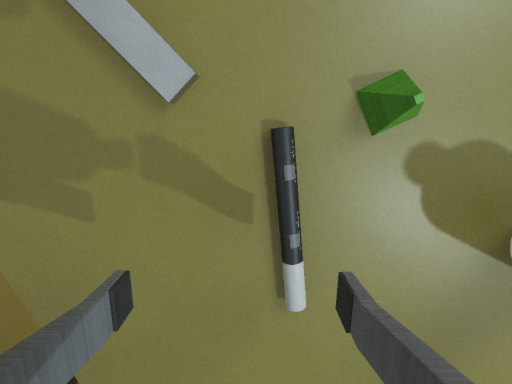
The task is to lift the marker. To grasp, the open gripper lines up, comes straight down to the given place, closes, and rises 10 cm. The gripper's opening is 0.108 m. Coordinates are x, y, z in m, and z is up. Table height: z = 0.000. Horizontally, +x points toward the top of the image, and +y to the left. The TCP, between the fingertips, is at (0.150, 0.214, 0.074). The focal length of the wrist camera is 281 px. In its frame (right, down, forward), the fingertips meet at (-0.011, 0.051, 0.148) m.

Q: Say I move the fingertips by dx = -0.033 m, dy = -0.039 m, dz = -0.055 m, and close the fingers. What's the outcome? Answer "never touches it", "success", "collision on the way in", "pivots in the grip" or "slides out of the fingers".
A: never touches it

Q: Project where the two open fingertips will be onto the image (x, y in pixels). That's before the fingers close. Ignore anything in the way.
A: (220, 286) and (365, 287)

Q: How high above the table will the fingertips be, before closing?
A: 0.020 m
